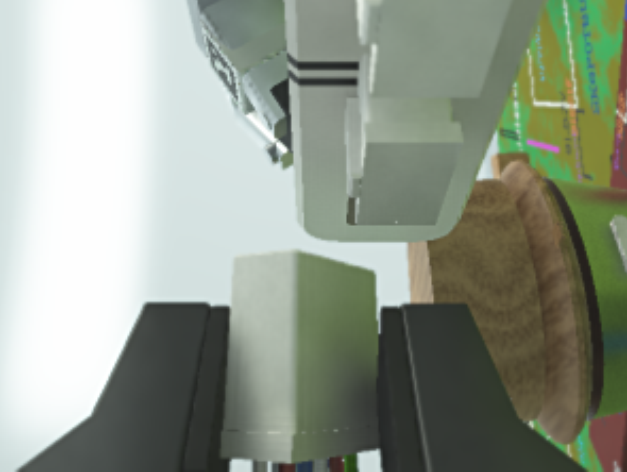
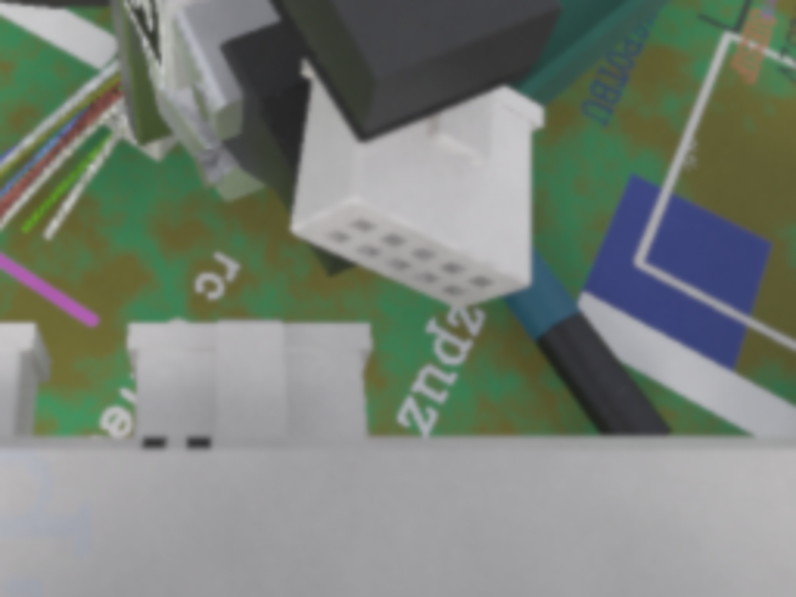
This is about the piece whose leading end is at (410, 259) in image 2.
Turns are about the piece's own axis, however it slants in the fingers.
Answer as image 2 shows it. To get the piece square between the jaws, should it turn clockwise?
No

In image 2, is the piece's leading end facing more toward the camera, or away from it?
Toward
